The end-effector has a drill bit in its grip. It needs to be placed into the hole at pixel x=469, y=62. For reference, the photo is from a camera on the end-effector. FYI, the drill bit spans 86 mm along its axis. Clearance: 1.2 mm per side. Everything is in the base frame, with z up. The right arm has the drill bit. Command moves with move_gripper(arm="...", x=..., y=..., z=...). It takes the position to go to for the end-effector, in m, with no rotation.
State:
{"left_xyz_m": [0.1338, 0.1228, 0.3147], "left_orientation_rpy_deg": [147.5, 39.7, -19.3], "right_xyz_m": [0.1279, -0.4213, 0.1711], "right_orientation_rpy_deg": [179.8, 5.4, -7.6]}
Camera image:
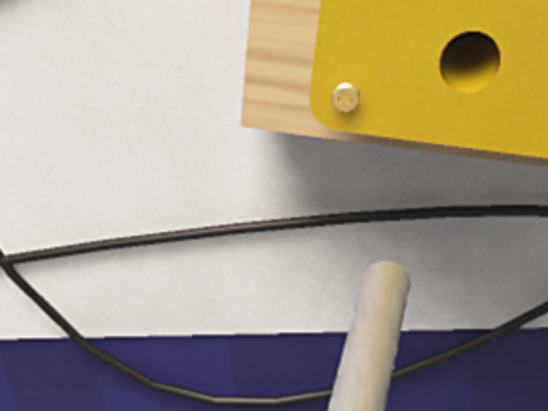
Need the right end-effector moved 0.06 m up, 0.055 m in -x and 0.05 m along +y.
move_gripper(arm="right", x=0.0729, y=-0.3713, z=0.2311)
